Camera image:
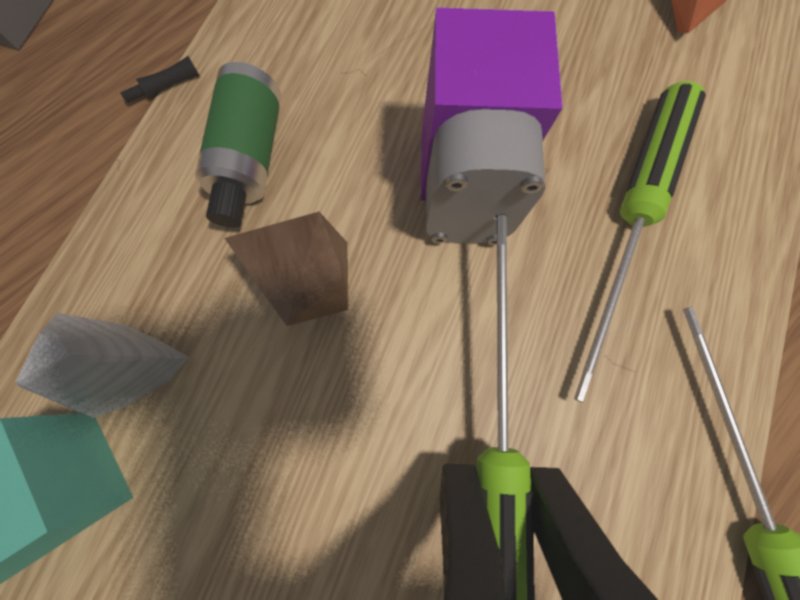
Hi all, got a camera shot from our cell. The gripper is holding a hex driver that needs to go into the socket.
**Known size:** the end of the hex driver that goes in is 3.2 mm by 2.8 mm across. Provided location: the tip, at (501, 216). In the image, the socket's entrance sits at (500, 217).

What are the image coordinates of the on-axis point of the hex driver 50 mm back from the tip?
(502, 373)
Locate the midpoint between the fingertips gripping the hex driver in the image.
(499, 485)
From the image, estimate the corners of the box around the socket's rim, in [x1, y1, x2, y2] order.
[494, 214, 506, 219]
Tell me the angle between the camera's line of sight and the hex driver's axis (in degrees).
68°
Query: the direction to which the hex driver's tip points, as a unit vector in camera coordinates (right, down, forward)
[0.04, -0.99, 0.15]
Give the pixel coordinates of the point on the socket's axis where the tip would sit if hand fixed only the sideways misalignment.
(500, 219)
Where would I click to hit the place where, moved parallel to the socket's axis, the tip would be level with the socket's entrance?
(501, 214)
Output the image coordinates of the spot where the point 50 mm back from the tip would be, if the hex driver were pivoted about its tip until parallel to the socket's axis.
(507, 373)
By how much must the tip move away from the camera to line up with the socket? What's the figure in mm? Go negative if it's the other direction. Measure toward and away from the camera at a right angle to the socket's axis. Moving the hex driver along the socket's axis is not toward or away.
2.2
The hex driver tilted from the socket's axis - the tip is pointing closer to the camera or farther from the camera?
Closer
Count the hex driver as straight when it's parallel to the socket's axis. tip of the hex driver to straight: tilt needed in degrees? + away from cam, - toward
+4°
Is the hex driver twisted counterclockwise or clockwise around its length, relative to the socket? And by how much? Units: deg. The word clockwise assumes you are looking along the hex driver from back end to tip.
Unclear from this view: somewhere between 14° clockwise and 31° counterclockwise. A closer look or another angle would help.
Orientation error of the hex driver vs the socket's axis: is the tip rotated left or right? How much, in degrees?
Right, 1°
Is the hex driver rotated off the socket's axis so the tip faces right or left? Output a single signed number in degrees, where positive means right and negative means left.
1
